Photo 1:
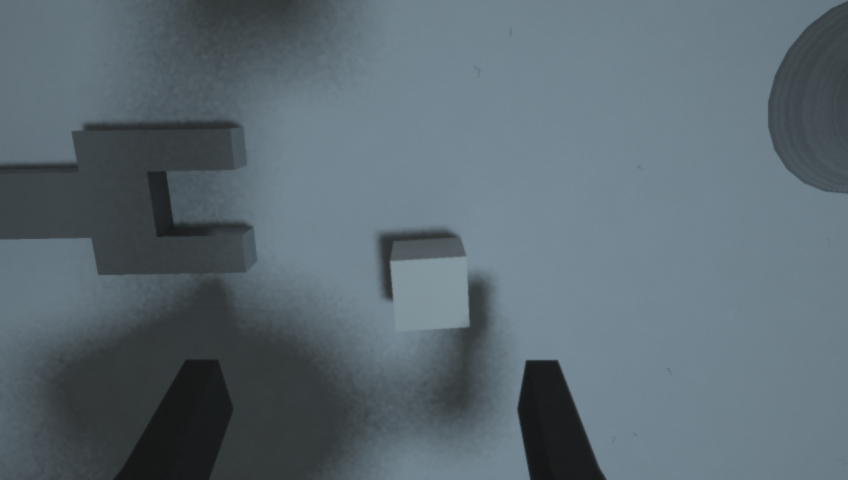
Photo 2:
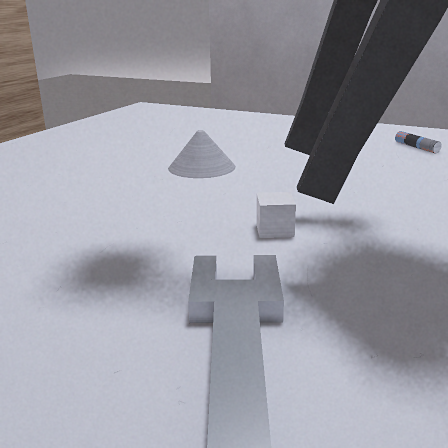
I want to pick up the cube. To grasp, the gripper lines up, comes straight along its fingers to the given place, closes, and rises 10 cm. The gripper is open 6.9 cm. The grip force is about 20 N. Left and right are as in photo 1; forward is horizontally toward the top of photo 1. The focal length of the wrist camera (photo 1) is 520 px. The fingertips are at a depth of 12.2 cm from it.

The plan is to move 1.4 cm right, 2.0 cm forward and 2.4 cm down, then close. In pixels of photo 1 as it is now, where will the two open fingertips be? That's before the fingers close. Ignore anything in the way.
(303, 271) and (559, 271)

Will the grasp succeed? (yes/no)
yes
